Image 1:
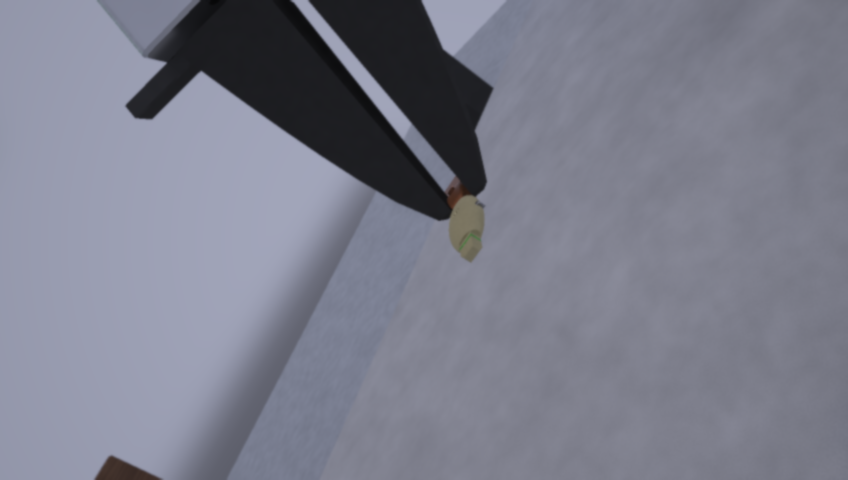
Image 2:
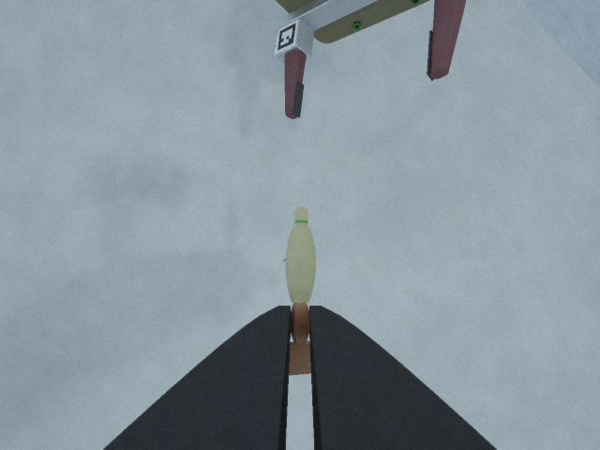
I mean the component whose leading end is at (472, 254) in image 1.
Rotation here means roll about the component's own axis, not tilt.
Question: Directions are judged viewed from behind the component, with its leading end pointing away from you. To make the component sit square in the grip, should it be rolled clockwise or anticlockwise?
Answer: Anticlockwise
